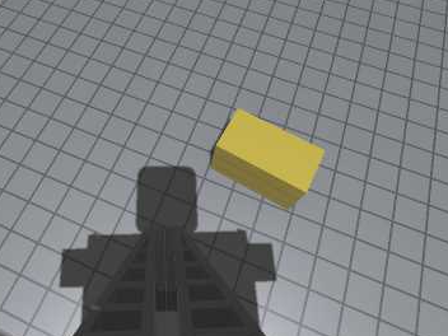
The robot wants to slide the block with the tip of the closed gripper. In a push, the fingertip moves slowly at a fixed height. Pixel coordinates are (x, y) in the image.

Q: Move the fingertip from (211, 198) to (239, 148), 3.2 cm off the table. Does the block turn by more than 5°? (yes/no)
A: yes
